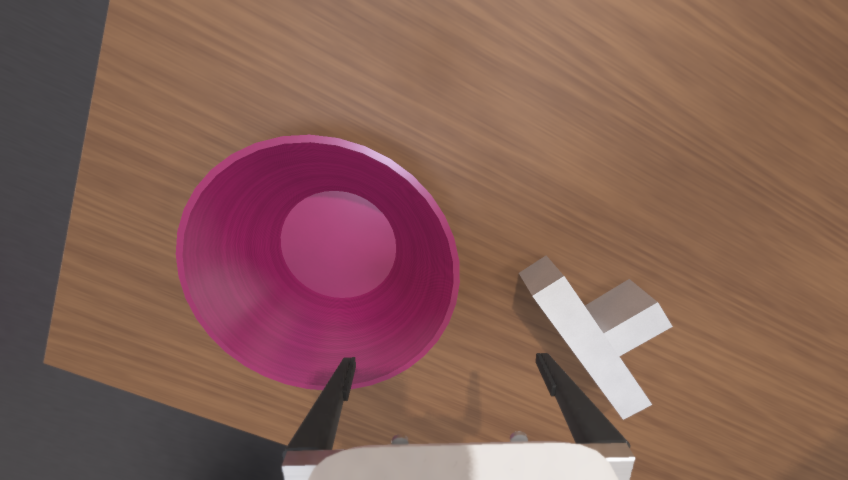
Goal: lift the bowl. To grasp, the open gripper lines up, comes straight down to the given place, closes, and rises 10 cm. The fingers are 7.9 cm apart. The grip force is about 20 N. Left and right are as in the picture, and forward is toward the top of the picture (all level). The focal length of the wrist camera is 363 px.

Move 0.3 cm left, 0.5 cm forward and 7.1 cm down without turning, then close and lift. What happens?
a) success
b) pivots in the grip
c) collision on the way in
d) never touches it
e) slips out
b

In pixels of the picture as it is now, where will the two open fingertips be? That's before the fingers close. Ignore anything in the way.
[369, 279] and [497, 276]

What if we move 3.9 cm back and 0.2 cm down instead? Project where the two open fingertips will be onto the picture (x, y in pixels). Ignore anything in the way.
[361, 423] and [525, 420]

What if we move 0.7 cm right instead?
[372, 361] and [552, 357]
